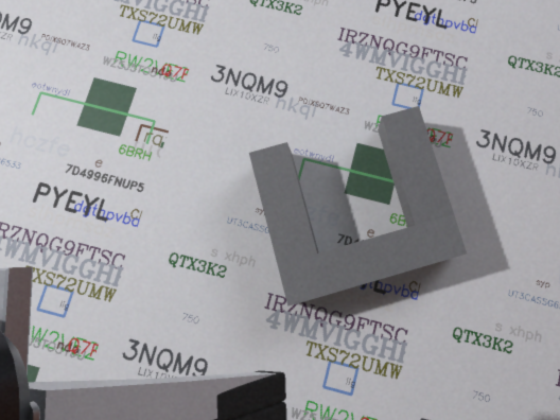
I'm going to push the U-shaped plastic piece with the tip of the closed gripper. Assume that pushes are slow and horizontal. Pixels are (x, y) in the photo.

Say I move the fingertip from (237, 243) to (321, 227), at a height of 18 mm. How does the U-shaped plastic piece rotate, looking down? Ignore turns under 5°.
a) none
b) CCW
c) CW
a
